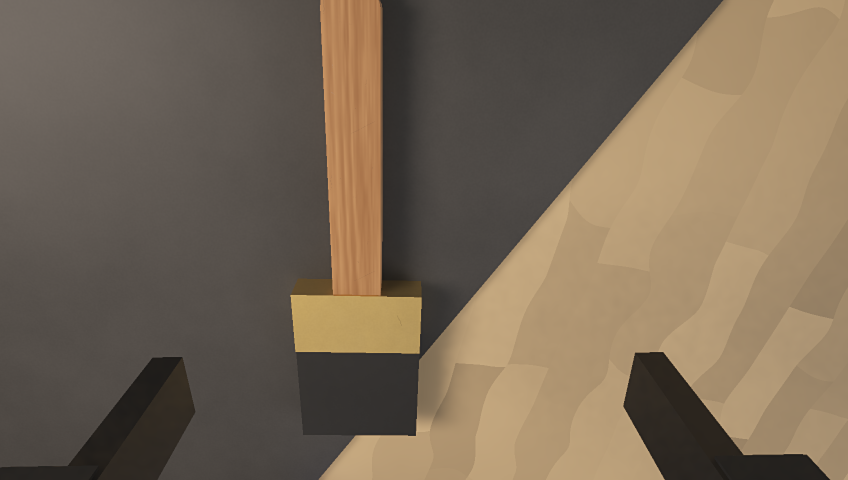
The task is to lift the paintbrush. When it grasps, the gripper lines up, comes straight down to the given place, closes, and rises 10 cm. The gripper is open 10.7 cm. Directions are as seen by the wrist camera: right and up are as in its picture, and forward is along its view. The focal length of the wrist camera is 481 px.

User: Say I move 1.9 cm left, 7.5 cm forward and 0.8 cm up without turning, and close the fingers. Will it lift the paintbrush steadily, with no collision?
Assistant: Yes.

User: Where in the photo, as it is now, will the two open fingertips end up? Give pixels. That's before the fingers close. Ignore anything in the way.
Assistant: (233, 307) and (502, 305)
